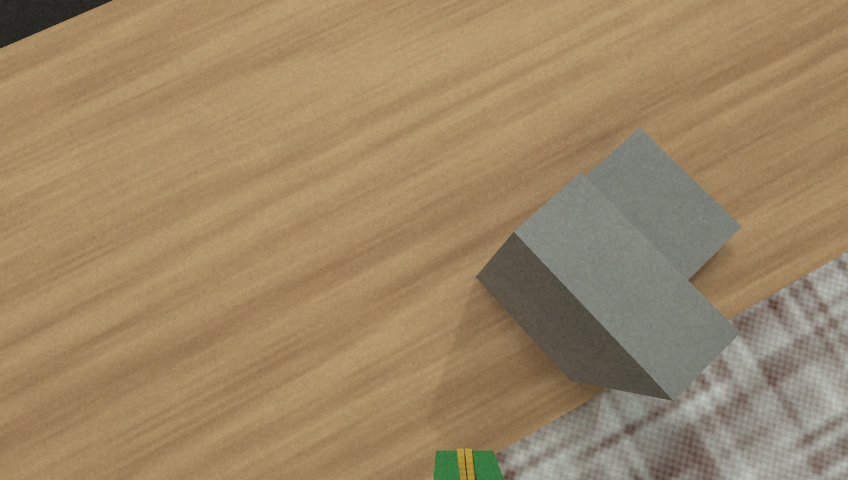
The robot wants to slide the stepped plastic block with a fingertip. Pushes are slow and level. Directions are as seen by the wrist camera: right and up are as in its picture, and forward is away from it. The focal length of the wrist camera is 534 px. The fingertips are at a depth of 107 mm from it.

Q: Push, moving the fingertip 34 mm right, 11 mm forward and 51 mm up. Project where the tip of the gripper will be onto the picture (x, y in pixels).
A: (610, 214)

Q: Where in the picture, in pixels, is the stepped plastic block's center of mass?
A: (594, 272)

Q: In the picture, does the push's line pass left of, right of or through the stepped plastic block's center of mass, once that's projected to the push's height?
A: Left of it

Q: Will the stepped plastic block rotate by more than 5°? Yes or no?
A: Yes

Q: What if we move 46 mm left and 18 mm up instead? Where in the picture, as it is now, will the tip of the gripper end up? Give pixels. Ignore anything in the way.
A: (231, 377)

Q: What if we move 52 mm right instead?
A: (723, 465)

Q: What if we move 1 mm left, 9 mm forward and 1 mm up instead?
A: (457, 440)

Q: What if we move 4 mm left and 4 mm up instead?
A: (441, 446)

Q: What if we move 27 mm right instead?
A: (599, 465)
